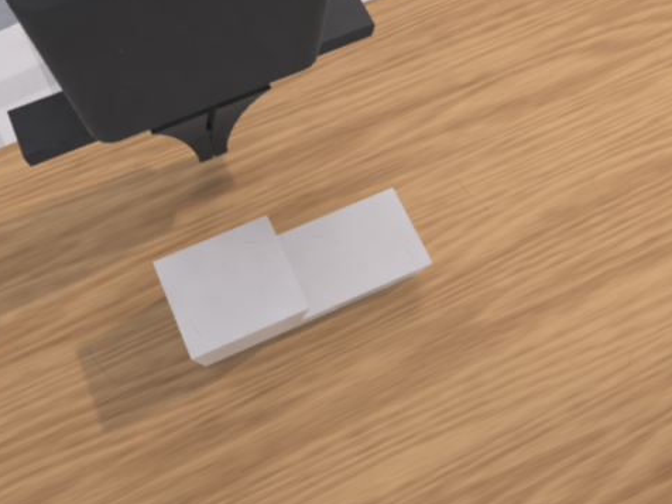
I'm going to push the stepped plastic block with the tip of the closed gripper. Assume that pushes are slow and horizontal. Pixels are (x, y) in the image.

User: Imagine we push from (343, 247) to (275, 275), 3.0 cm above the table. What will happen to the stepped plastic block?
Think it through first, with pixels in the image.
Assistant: In the image, it goes mostly left.
The center of mass is at (273, 283). Projected to the push's height, it's at (274, 275).
The push's line passes through the center of mass.
Pushing left, through the center of mass, slides it with almost no turn.
Answer: It slides along with almost no turn.
